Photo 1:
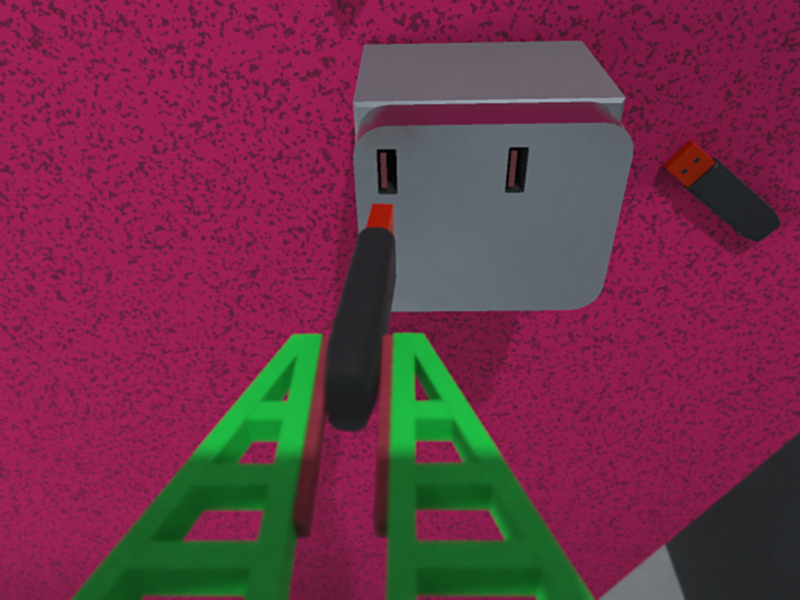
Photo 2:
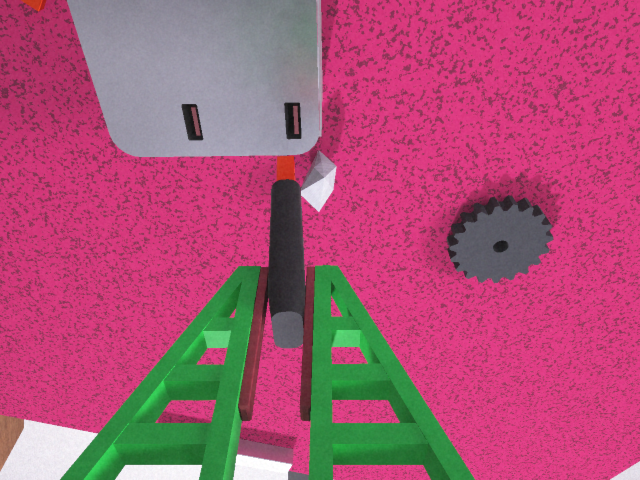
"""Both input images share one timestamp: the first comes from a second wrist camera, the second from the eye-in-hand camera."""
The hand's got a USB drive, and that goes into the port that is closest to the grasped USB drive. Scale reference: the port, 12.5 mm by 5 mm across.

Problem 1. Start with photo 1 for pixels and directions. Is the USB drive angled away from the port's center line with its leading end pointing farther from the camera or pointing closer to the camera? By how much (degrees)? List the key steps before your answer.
If it were straight, the USB drive would be seen about 32° from end-on
It's seen about 28° from end-on
Its rear end leans 32 - 28 = 4° closer to the camera, so its leading end points farther from the camera
Answer: 4° farther
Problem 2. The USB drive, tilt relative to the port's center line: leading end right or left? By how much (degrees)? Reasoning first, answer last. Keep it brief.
Leading end at [383, 229]
50 mm back along its center line: [349, 390]
If it were straight, that would be at [372, 407]
The difference has a component of 24.7 px left
At about 6.87 px/mm, that's 24.7 / 6.87 = 3.6 mm
Its rear end leans asin(3.6 / 50) = 4° that way, so its leading end points right
Answer: 4° right
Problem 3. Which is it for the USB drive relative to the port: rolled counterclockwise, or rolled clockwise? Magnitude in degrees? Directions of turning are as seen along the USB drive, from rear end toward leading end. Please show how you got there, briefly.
Across its leading end, its midline runs from [373, 229] to [394, 229]
Matched to the port, that would run from [373, 229] to [394, 229]
So it's rolled about 0°
Answer: 0°
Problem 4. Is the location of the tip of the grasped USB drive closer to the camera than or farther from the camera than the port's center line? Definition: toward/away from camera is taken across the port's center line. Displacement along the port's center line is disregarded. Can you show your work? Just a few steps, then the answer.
Photo 1: leading end at [383, 229], port at [387, 172]
Photo 2: leading end at [286, 174], port at [293, 121]
Let g be the gap along the axis, d the offset away from photo 1's camera, and s the offset to the right in photo 1
s ≈ 0.0 mm
In photo 1 it looks 11.8 mm out along the axis: 0.44 g + 0.9 d = 11.8
In photo 2 it looks 14.2 mm out along the axis: 0.41 g - 0.91 d + 0.08 s = 14.2
Solving: g = 30.6 mm, d = -1.8 mm
Answer: closer
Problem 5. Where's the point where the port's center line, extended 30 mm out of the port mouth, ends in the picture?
[383, 236]
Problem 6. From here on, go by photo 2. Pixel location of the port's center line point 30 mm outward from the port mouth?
[286, 167]
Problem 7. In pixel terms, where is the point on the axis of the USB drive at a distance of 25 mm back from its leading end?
[287, 234]
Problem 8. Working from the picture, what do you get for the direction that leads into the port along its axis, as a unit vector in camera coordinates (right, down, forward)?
[0.01, -0.62, 0.79]
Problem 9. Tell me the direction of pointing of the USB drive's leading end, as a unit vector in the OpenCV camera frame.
[-0.06, -0.67, 0.74]
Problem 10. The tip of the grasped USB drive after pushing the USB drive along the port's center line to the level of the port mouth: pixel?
[293, 126]
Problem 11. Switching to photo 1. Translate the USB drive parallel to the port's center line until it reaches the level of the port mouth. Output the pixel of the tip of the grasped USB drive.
[387, 165]
